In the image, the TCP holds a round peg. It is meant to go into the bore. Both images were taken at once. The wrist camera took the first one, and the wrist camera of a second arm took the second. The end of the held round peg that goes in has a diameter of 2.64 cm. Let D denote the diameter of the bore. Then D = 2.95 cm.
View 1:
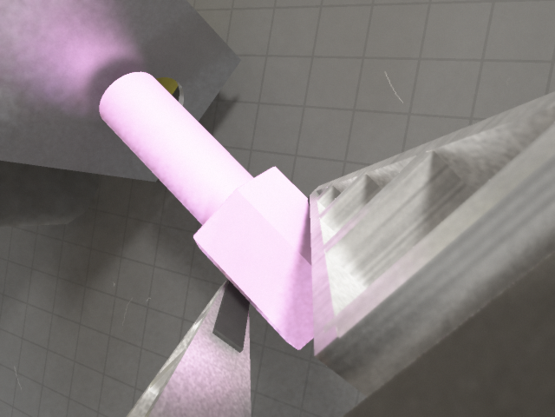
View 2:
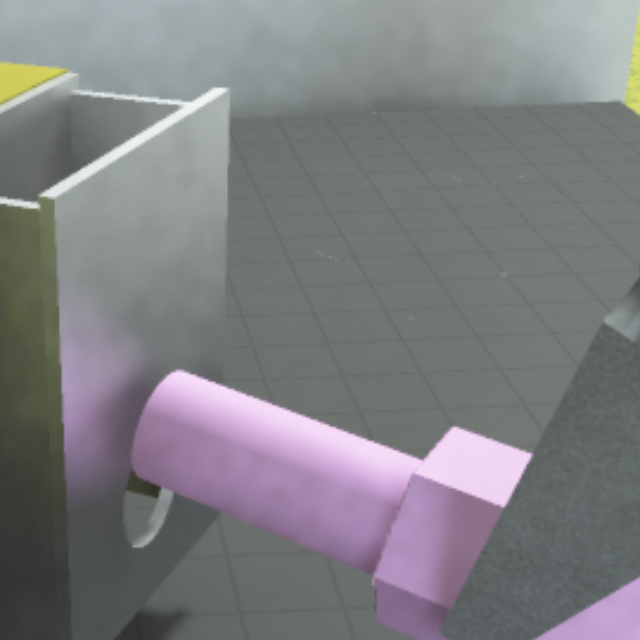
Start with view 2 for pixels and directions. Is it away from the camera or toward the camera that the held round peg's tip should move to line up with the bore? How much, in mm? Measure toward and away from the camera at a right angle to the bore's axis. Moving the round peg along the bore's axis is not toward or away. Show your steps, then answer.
View 2: tip at (161, 424), bore at (151, 487)
View 1: tip at (130, 100), bore at (157, 107)
Let g be the gap along the axis, d the offset away from view 2's camera, and s the offset downward in view 2
s ≈ -14.8 mm
In view 2 it looks -1.1 mm out along the axis: 0.93 g + 0.38 d + 0.01 s = -1.1
In view 1 it looks 5.4 mm across the axis (down is positive): -0.94 d + 0.33 s = 5.4
Solving: g = 3.4 mm, d = -10.9 mm
=> away, 10.9 mm
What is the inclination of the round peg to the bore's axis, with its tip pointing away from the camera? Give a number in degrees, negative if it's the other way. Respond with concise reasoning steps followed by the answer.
If it were straight, the round peg would be seen about 68° from end-on
It's seen about 67° from end-on
Its back end leans 68 - 67 = 1° toward the camera, so its tip points away from the camera
=> 1
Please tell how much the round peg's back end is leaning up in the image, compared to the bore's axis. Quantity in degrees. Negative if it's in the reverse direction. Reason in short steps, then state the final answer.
Tip at (161, 424)
50 mm back along its center line: (363, 504)
If it were straight, that would be at (373, 472)
The difference has a component of 34.0 px down in the image
At about 4.68 px/mm, that's 34.0 / 4.68 = 7.3 mm
Its back end leans asin(7.3 / 50) = 8° that way, so its tip points up in the image
=> -8
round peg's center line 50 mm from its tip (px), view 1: (214, 187)
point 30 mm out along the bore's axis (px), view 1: (200, 146)
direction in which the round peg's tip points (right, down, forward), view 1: [-0.70, -0.71, 0.11]
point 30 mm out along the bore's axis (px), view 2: (270, 516)
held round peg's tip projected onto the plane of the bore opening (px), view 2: (148, 421)
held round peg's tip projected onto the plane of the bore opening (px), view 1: (125, 95)
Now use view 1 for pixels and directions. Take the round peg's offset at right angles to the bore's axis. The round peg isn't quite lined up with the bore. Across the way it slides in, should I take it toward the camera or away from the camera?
away
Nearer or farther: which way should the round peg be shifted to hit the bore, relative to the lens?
Farther
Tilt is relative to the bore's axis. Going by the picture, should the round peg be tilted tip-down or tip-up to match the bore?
tip-down
